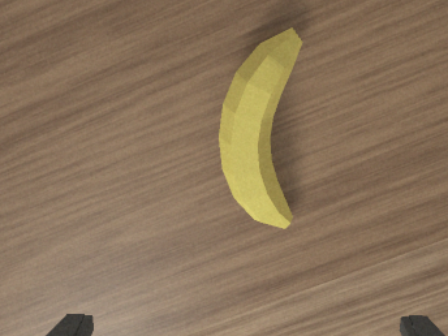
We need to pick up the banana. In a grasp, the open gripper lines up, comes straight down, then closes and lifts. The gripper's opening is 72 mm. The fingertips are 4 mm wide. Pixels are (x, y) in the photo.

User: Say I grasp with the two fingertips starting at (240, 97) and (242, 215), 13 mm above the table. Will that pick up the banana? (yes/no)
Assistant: no
